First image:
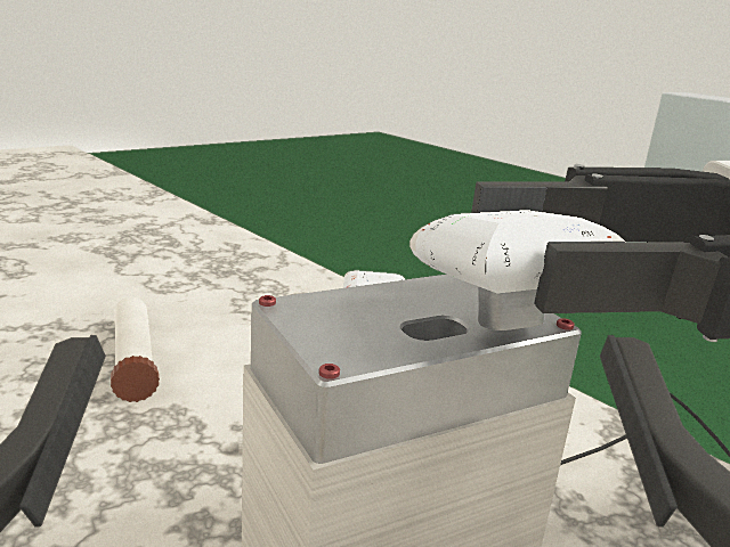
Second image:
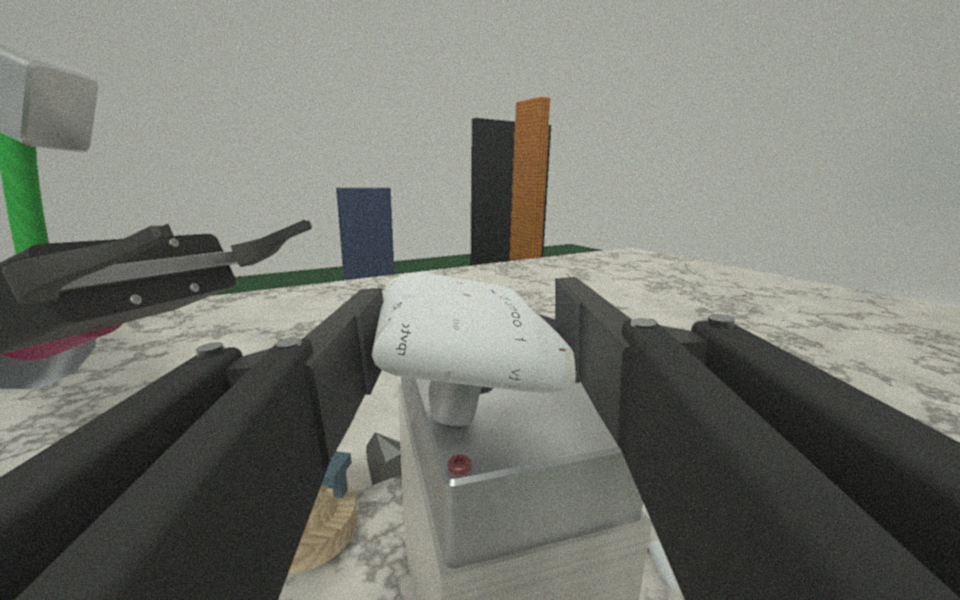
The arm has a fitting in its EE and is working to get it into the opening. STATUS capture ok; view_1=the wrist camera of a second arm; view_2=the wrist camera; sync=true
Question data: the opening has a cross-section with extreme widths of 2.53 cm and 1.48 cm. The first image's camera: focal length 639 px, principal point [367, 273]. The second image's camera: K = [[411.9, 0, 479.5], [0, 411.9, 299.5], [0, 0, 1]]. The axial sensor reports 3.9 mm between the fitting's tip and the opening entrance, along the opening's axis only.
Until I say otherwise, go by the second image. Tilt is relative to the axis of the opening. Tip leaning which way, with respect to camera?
Toward the camera.
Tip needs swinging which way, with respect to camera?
Away from the camera.
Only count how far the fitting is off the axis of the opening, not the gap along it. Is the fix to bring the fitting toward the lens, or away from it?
Away from the lens, 27 mm.
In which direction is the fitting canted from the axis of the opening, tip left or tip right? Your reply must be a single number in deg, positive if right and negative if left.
-11
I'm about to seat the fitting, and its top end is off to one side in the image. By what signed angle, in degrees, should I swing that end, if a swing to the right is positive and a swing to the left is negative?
-11°
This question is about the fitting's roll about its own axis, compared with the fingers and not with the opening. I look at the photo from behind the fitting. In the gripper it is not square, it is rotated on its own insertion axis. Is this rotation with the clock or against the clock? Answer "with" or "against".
against
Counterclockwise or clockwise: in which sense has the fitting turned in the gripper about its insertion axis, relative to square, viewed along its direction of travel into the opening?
Counterclockwise
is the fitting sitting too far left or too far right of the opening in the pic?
too far left
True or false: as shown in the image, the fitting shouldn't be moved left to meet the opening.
True
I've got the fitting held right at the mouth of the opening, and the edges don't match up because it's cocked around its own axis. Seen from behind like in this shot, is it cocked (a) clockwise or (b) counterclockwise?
a
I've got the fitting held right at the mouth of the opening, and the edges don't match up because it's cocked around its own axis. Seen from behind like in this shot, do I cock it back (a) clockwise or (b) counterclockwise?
b
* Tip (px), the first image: [511, 323]
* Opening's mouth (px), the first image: [435, 327]
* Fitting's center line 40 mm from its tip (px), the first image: [514, 217]
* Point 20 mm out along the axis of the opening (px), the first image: [441, 278]
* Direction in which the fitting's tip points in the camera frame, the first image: [0.01, 0.98, 0.20]
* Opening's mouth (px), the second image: [468, 377]
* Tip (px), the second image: [449, 405]
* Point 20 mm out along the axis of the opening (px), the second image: [469, 331]
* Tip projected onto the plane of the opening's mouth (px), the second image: [449, 416]
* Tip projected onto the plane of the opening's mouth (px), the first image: [509, 332]
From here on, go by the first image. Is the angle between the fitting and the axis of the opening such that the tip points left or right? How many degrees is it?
Right, 7°
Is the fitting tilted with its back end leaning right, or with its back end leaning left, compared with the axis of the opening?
Left
